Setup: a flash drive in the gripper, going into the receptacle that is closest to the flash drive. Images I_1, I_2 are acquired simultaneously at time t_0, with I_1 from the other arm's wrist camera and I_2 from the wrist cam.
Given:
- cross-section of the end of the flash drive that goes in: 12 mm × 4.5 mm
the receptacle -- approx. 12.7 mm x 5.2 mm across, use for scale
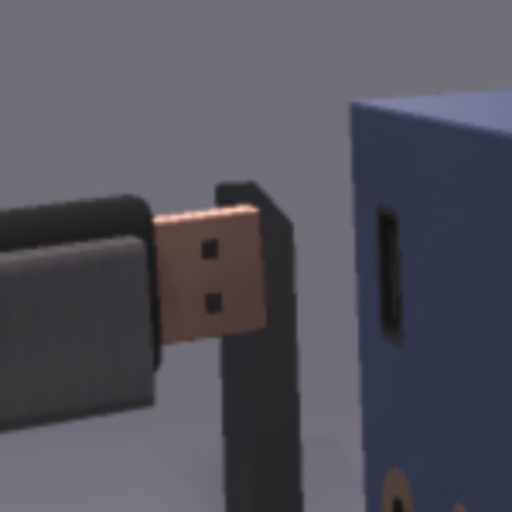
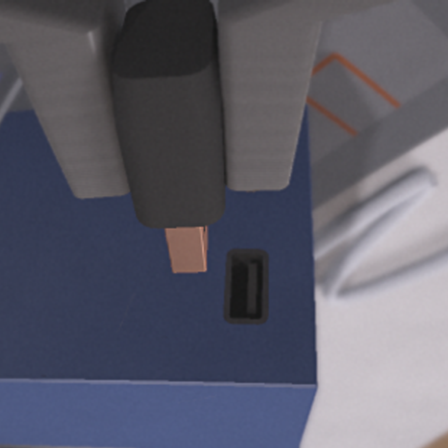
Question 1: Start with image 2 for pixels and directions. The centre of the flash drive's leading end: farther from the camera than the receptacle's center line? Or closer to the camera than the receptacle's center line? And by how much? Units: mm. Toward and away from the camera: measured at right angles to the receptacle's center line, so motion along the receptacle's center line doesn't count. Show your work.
Image 2: tip at [190, 237], receptacle at [246, 285]
Image 1: tip at [258, 266], receptacle at [389, 274]
Let g be the gap along the axis, d the offset away from image 2's camera, and s the offset to the right in image 2
s ≈ -7.9 mm
In image 2 it looks 6.4 mm out along the axis: 0.53 g + 0.84 d + 0.06 s = 6.4
In image 1 it looks 13.5 mm out along the axis: 0.94 g + 0.03 d + 0.34 s = 13.5
Solving: g = 17.3 mm, d = -2.7 mm
So: Closer, 2.7 mm

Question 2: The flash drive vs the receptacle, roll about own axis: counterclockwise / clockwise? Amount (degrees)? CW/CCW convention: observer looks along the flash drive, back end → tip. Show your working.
Across its tip, its midline runs from [174, 238] to [207, 237]
Matched to the receptacle, that would run from [174, 237] to [207, 237]
So it's rolled about 2° counterclockwise
So: Counterclockwise, 2°

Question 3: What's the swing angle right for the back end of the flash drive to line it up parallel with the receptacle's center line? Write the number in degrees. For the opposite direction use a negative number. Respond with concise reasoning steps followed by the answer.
Tip at [190, 237]
30 mm back along its center line: [168, 55]
If it were straight, that would be at [172, 60]
The difference has a component of 4.6 px left
At about 10.22 px/mm, that's 4.6 / 10.22 = 0.5 mm
Its back end leans asin(0.5 / 30) = 1° that way, so its tip points right
So: 1

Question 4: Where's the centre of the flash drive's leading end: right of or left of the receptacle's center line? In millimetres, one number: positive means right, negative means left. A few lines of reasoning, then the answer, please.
Tip at [190, 237], receptacle at [246, 285]
Gap along the axis ≈ 17.3 mm
Pushed straight in, it lands at [198, 302]
Its miss has a component of 49.0 px left
Scale that way ≈ 6.19 px/mm
Offset = 49.0 / 6.19 = 7.9 mm
So: -7.9

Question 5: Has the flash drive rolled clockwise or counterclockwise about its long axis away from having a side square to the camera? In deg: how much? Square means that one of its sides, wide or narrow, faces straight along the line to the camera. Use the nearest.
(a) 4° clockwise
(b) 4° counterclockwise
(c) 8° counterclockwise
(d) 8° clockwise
d

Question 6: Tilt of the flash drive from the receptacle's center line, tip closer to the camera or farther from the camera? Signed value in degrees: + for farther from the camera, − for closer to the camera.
-2

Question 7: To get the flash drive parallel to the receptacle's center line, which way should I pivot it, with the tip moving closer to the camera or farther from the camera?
Farther
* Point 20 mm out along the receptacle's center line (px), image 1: [213, 292]
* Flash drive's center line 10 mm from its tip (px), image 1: [165, 279]
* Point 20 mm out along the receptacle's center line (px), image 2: [248, 207]
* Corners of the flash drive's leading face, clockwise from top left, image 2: [176, 205], [208, 204], [206, 272], [172, 274]
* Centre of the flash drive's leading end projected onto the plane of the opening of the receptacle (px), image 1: [413, 251]
